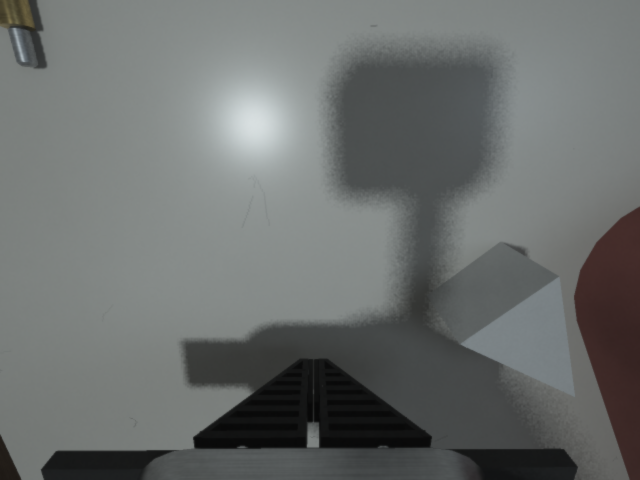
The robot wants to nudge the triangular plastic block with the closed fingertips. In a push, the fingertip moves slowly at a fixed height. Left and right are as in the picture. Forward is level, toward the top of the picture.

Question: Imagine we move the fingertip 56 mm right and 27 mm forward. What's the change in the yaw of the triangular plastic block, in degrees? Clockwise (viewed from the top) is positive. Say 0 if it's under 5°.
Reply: 33

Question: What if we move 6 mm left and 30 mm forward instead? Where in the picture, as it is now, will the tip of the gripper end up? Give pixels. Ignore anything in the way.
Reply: (296, 300)
